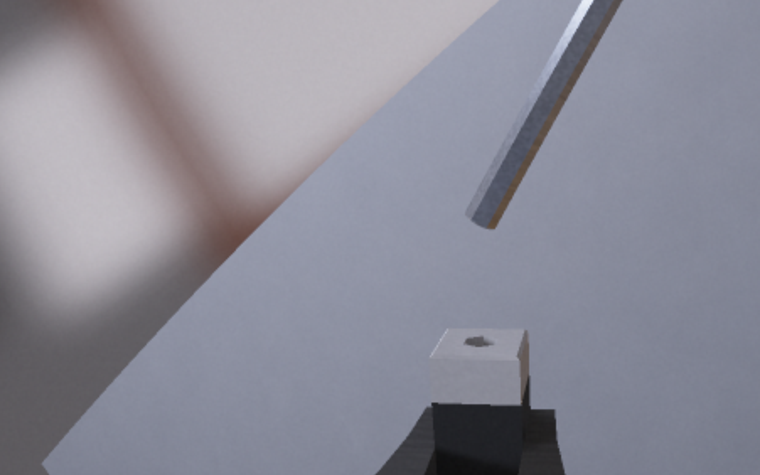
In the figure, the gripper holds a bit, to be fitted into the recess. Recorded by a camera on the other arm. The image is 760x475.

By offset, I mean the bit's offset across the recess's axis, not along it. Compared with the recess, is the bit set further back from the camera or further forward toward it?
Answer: Further back
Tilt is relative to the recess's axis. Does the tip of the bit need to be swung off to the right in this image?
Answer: Yes.
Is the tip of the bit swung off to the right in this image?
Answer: No.
